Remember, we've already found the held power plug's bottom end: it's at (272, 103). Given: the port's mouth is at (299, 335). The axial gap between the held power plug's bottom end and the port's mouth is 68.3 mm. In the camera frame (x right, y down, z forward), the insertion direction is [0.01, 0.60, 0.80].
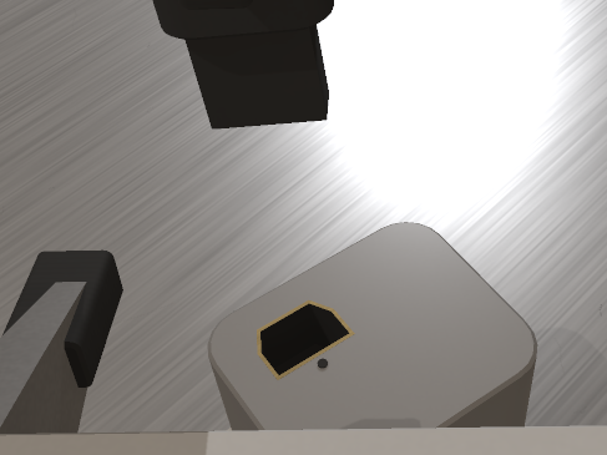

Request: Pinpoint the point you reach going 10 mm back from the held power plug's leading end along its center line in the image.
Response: (258, 40)
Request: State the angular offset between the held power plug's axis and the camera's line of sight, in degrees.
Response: 55 degrees
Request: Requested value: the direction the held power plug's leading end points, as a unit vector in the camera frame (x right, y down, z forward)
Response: [0.10, 0.68, 0.73]
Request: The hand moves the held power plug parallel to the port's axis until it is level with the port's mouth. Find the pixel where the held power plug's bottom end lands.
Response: (315, 366)
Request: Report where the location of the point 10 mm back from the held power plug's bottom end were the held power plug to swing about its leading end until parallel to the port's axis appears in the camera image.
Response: (263, 45)
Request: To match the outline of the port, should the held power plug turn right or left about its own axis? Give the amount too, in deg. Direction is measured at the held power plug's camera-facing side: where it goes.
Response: right, 36 degrees
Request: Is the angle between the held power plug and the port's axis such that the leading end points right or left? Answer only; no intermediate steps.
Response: right
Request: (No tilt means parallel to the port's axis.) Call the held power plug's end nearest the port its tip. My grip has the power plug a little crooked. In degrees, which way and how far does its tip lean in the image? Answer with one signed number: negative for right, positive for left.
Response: -4°
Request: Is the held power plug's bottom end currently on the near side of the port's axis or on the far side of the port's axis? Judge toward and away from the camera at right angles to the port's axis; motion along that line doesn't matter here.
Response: near side
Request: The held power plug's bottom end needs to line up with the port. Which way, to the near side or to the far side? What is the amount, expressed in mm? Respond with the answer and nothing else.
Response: far side, 7.7 mm
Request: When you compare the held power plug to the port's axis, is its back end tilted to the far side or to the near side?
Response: far side
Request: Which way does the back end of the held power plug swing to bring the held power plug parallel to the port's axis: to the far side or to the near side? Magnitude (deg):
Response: near side, 7 degrees
